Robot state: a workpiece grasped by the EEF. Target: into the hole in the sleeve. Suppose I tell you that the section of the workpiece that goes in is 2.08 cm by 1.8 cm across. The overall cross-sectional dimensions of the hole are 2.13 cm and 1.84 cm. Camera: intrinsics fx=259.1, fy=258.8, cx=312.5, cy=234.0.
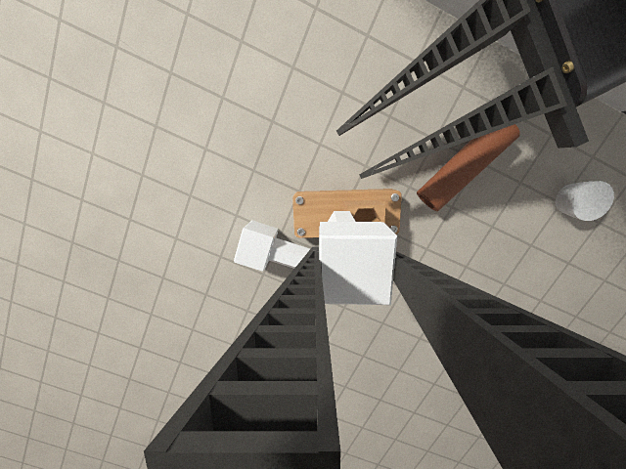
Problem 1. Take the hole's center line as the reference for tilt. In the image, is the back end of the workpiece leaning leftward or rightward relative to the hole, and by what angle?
Leftward, 1.9°

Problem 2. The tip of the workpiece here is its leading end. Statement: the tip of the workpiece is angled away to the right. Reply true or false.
true

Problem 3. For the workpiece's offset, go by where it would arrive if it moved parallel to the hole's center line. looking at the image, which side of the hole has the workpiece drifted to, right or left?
left
